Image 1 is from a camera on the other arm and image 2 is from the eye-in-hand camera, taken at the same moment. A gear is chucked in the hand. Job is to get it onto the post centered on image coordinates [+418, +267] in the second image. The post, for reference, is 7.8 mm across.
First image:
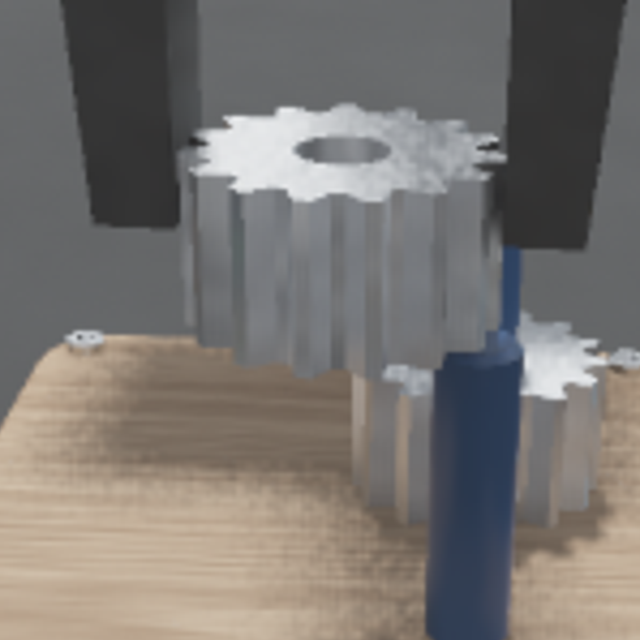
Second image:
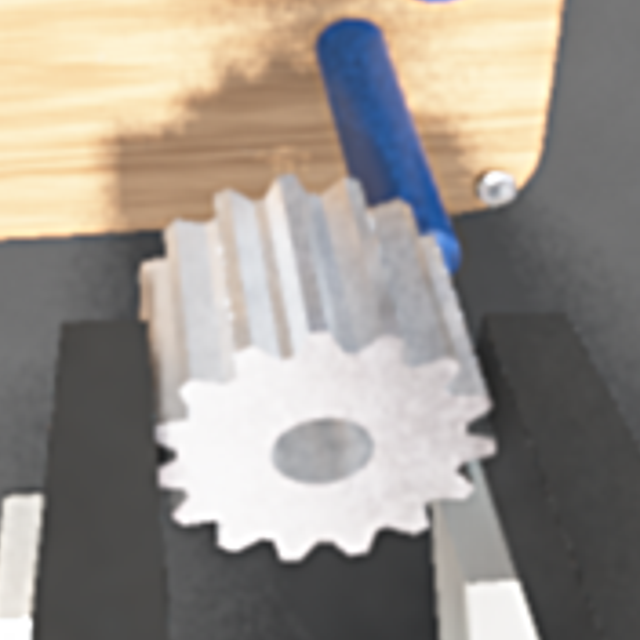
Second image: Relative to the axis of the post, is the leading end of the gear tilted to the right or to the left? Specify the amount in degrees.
0 deg
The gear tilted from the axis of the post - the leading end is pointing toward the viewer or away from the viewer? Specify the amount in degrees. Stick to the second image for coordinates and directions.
0 deg
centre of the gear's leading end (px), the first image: [342, 318]
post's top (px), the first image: [478, 340]
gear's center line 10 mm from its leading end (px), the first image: [342, 202]
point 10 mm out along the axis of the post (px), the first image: [483, 225]
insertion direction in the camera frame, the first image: [-0.01, 0.86, 0.52]
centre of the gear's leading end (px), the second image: [290, 287]
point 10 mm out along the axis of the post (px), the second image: [451, 374]
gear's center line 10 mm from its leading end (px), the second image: [311, 398]
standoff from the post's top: 1 mm
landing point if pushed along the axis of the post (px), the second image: [287, 273]
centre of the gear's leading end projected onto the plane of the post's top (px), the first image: [342, 334]
